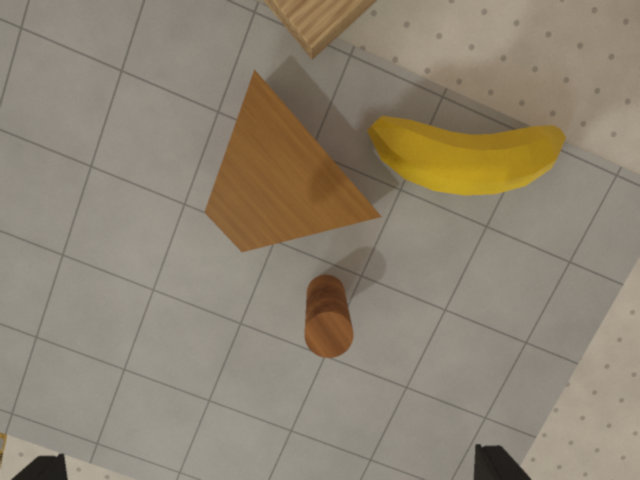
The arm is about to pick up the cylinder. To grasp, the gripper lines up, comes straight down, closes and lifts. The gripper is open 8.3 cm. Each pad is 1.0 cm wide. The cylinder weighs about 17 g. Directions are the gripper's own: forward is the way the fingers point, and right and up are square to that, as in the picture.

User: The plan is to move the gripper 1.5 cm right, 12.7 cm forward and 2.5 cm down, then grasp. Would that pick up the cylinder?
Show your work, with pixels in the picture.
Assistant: Open fingertips: (242, 335) and (413, 331)
Their height above the table: 6.1 cm
Way in: clear.
The fingers overlap it by 0.3 cm from their tips.
Width at the pads: 2.3 cm
Once gripped, the pads press on it head-on.
Weight: about 17 g
Center of mass: (327, 311), 0.1 cm horizontally from the middle of where it's gripped
The pads can hold that.
Answer: Yes.
